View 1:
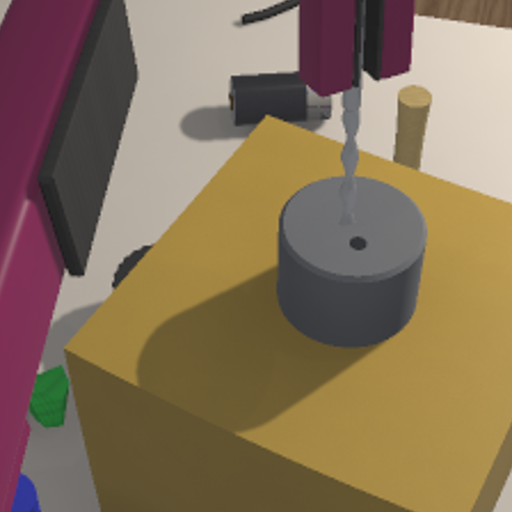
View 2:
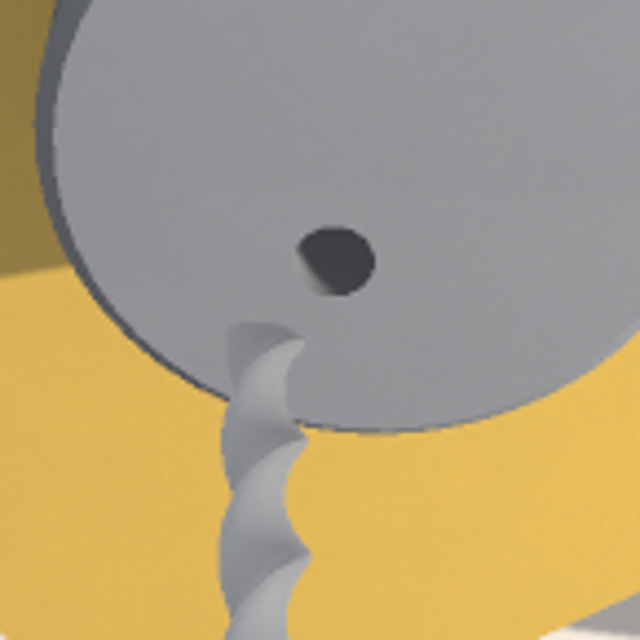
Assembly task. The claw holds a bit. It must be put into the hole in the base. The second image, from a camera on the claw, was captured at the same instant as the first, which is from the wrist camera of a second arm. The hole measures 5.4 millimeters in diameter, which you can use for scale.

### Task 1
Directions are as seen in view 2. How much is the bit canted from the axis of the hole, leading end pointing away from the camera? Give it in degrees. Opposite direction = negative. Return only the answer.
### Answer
+7
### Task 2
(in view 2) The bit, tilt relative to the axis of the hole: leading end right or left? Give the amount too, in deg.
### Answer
Left, 2°
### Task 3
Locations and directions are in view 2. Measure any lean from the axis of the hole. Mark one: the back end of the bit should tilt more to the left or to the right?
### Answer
left
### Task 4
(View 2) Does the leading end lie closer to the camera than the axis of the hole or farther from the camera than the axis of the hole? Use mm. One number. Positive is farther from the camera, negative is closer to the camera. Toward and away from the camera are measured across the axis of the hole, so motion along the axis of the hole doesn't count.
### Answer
-0.5
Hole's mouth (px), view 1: x=358, y=243
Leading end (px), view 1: x=346, y=222
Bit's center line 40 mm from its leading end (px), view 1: x=351, y=106
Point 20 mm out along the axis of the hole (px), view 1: x=362, y=195
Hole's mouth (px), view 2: x=334, y=262
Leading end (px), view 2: x=264, y=338
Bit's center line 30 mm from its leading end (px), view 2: x=264, y=597
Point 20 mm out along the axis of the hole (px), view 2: x=330, y=438
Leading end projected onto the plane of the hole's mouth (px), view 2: x=270, y=253
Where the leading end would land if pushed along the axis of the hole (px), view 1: x=344, y=246
